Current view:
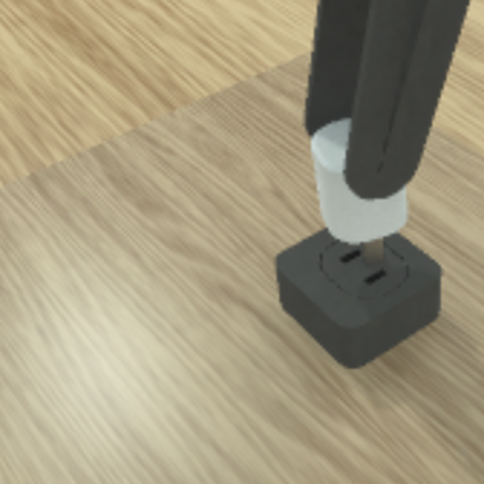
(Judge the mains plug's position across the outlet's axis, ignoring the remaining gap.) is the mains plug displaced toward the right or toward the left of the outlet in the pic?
toward the right

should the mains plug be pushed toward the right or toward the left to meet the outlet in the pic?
toward the left

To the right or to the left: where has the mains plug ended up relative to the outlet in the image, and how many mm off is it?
To the right, 2 mm

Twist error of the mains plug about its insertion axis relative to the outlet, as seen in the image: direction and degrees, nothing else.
clockwise 19°

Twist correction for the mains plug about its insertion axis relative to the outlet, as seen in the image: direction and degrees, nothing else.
counterclockwise 19°
